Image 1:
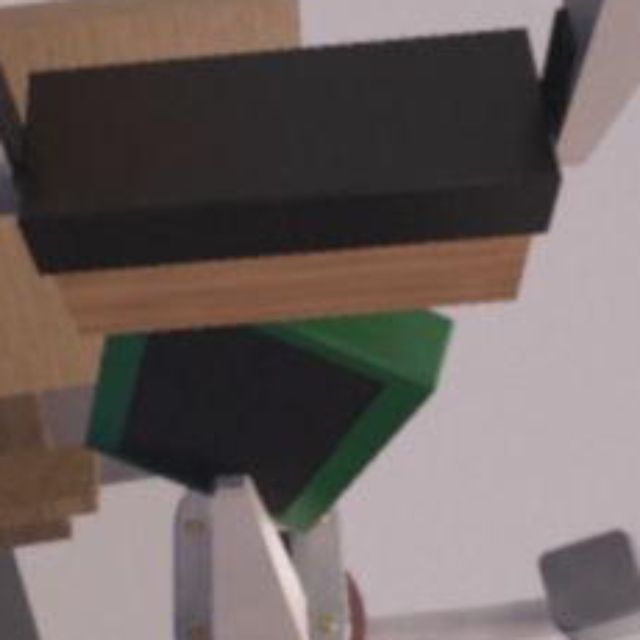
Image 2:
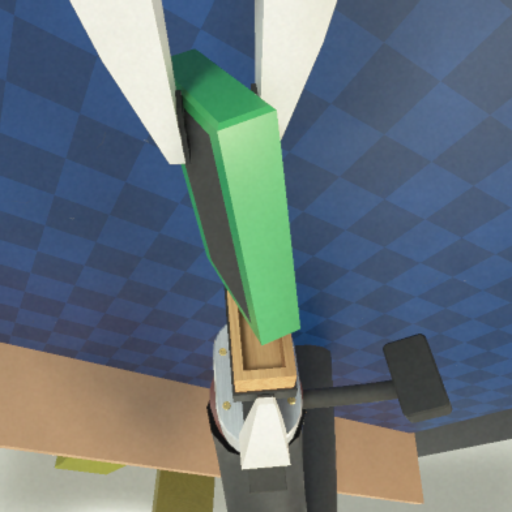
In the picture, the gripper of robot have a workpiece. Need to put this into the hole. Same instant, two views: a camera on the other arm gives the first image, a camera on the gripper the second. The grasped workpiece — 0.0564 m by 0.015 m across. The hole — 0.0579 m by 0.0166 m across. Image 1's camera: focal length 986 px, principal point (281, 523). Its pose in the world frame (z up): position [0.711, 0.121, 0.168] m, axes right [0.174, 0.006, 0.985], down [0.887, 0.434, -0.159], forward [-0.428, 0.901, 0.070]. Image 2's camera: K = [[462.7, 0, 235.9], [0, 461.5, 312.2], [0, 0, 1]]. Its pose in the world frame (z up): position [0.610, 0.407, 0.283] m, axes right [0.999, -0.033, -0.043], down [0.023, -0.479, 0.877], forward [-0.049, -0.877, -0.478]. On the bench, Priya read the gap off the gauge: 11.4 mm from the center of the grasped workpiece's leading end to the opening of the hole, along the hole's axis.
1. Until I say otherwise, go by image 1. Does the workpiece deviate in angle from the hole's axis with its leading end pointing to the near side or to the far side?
near side
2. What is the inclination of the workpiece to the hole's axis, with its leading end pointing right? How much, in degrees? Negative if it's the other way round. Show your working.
Leading end at (296, 286)
50 mm back along its center line: (232, 413)
If it were straight, that would be at (307, 437)
The difference has a component of 72.7 px left
At about 4.7 px/mm, that's 72.7 / 4.7 = 15.5 mm
Its back end leans asin(15.5 / 50) = 18° that way, so its leading end points right
=> 18
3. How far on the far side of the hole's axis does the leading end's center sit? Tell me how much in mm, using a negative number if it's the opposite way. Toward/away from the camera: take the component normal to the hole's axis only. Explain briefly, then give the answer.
Image 1: leading end at (296, 286), hole at (291, 255)
Image 2: leading end at (249, 291), hole at (257, 302)
Let g be the gap along the axis, d the offset away from image 1's camera, and s the offset to the right in image 1
s ≈ 0.4 mm
In image 1 it looks 5.0 mm out along the axis: 0.65 g - 0.76 d = 5.0
In image 2 it looks -3.1 mm across the axis (right is positive): -0.99 d + 0.11 s = -3.1
Solving: g = 11.4 mm, d = 3.2 mm
=> 3.2
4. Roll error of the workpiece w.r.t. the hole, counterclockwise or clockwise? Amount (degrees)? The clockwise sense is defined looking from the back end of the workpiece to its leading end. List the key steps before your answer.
Across its leading end, its midline runs from (143, 220) to (442, 348)
Matched to the hole, that would run from (133, 268) to (446, 302)
So it's rolled about 20° counterclockwise
=> counterclockwise, 20 degrees
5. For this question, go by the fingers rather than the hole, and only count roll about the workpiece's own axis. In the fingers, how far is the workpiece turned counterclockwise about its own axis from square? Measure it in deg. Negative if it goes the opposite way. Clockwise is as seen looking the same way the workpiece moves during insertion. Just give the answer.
19
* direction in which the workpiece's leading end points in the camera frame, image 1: [0.26, -0.32, -0.91]
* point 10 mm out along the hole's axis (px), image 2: (257, 291)
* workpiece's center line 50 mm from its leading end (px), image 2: (225, 179)
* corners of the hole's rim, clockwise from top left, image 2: (232, 246), (269, 242), (285, 367), (243, 370)
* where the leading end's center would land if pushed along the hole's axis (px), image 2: (249, 304)
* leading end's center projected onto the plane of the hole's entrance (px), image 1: (293, 239)
